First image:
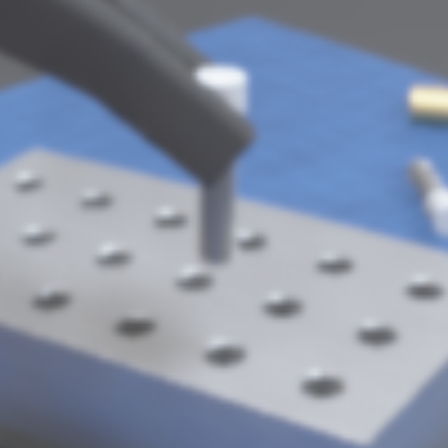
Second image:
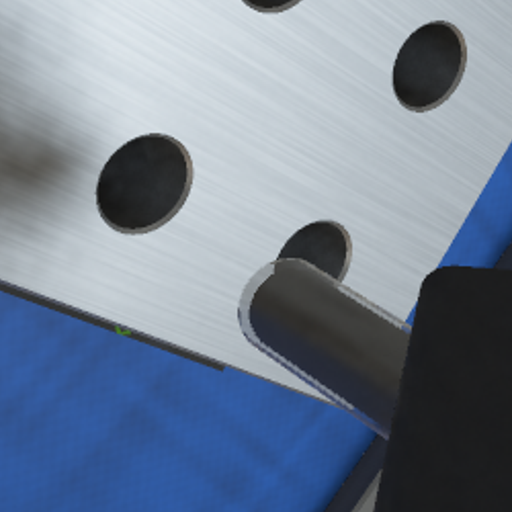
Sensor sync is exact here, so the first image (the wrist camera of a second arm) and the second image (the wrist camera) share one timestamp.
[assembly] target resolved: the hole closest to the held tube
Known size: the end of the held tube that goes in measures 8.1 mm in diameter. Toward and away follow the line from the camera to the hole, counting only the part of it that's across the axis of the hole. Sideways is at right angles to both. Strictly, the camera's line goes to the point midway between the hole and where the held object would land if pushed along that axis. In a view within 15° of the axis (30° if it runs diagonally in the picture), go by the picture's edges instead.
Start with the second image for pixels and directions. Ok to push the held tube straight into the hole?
No. Swing the held tube's back end 2° down in the image, pivoting on its leading end. Shift the held tube 1 mm up in the image. Then push it straight in.
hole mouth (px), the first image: (224, 354)
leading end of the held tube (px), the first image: (216, 261)
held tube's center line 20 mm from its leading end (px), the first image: (217, 171)
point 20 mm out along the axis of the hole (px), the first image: (222, 271)
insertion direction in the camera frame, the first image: [-0.04, 0.78, 0.62]
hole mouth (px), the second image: (145, 184)
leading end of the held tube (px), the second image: (274, 299)
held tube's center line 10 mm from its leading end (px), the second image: (350, 350)
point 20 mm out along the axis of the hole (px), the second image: (267, 273)
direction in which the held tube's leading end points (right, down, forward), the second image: [-0.69, -0.36, 0.63]
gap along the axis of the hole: 23 mm
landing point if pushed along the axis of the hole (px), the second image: (133, 194)
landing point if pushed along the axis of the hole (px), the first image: (219, 356)
